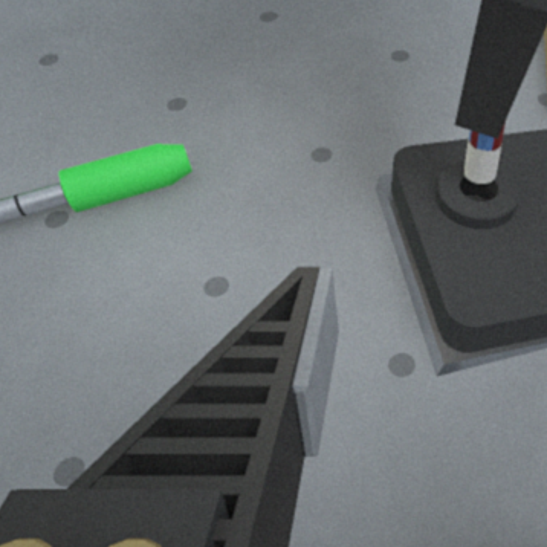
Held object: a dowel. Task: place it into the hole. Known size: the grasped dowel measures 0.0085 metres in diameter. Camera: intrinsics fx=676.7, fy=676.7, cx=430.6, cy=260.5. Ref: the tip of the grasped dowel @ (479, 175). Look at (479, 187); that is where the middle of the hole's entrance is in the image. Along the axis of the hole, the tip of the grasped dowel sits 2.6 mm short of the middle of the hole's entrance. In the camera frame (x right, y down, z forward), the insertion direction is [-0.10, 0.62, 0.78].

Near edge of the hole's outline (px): (476, 201)
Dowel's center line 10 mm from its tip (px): (484, 145)
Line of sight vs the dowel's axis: 49°
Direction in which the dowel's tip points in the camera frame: [-0.07, 0.65, 0.76]
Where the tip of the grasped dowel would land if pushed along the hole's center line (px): (478, 181)

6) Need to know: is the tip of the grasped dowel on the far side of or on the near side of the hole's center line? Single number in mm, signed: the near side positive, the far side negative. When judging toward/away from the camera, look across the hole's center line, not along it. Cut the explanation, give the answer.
-1.9

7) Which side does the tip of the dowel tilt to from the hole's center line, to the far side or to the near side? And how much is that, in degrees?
2° to the near side

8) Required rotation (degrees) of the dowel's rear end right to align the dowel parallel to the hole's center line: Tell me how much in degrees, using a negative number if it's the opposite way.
2
